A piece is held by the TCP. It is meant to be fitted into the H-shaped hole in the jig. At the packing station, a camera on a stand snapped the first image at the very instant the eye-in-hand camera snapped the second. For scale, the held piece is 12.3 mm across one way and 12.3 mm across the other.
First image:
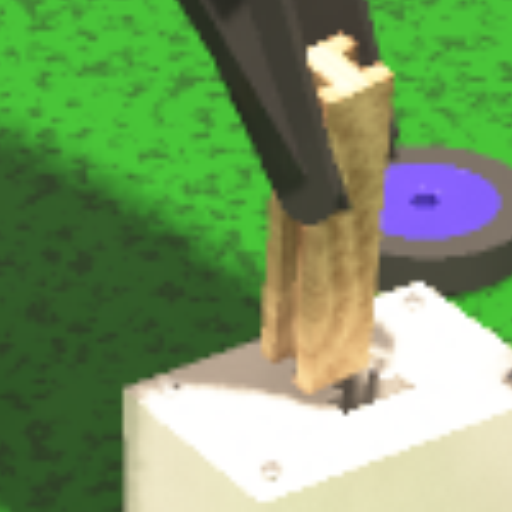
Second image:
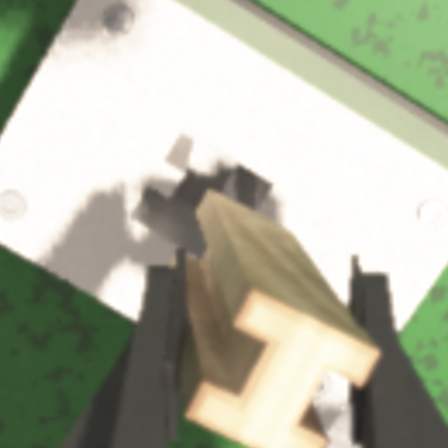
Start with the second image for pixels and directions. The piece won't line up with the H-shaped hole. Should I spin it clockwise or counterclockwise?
Spin it 4° clockwise.

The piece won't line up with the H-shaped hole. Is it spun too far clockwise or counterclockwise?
It's spun 4° too far counterclockwise.

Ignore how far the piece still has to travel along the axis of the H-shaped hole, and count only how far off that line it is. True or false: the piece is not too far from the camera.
False

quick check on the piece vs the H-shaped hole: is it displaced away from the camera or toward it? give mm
away from the camera, 4.9 mm

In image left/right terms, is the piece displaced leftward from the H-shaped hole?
No

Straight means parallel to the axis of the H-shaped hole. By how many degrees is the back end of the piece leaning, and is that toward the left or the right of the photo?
6°, toward the right.

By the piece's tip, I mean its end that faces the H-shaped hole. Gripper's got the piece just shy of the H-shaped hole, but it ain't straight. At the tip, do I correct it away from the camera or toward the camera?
Toward

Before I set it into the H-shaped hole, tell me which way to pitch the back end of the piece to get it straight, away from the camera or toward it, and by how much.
Away from the camera by 7°

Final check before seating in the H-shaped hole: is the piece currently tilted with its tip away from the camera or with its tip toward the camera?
It is tilted with its tip 7° away from the camera.

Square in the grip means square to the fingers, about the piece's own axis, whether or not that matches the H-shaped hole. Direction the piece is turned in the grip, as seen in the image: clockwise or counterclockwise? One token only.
clockwise
